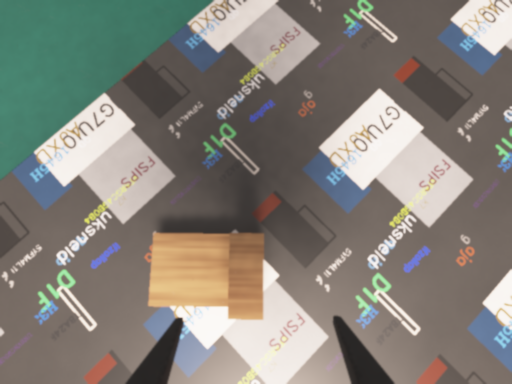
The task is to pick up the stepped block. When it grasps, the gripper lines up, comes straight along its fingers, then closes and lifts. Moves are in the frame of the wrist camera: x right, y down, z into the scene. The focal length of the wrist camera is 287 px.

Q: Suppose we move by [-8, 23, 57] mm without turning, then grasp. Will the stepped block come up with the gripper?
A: No.

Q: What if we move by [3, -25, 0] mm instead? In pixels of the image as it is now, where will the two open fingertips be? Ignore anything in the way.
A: [189, 267] and [339, 266]

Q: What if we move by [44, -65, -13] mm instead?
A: [280, 181] and [446, 180]
